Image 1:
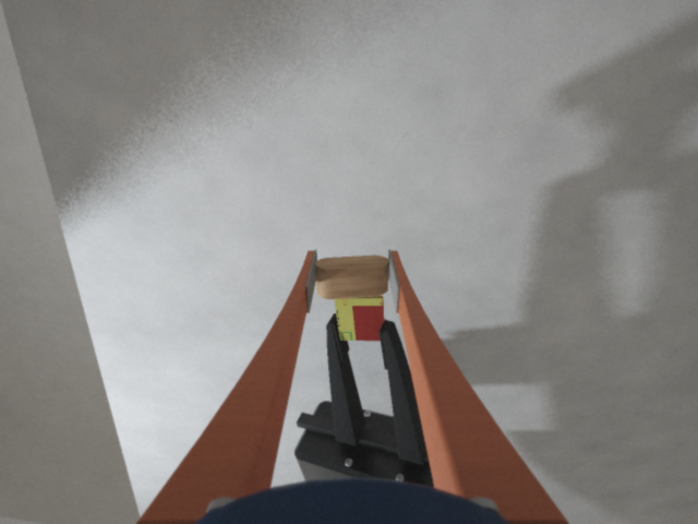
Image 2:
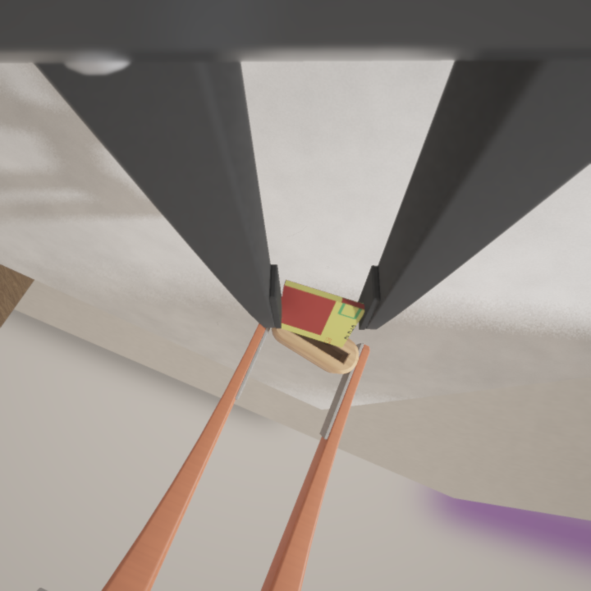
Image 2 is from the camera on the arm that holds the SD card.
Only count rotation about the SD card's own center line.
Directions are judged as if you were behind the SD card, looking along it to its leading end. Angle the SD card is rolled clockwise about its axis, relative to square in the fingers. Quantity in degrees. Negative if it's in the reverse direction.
+15.3
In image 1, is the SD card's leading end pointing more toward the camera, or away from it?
toward
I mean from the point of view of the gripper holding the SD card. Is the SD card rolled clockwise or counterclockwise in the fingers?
clockwise
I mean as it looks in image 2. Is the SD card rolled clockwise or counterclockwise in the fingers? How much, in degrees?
clockwise, 15.3 deg
